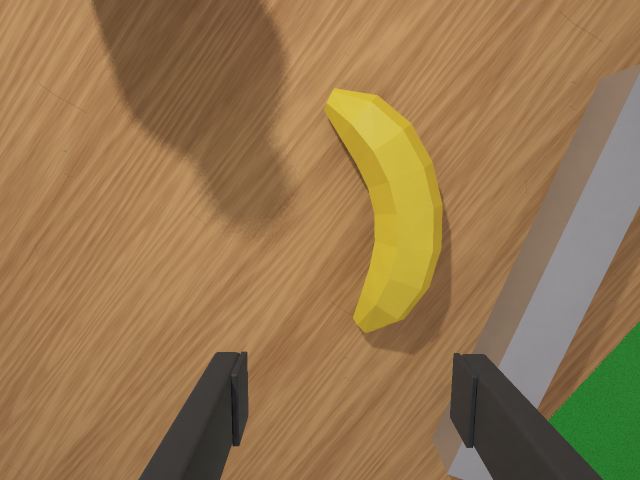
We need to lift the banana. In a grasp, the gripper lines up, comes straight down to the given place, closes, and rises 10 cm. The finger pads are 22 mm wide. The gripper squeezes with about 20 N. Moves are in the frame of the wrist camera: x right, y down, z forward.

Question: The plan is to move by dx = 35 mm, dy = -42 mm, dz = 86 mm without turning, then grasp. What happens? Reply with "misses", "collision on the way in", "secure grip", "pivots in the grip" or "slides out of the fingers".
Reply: secure grip

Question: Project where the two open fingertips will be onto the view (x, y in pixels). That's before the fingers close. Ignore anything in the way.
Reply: [340, 248] and [463, 249]

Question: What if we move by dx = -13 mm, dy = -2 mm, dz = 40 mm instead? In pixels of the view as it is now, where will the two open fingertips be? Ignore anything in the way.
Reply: [234, 344] and [389, 345]

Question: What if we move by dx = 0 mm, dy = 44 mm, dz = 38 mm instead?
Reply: [264, 457] and [421, 458]

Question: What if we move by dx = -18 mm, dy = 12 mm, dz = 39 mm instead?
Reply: [222, 380] and [379, 381]
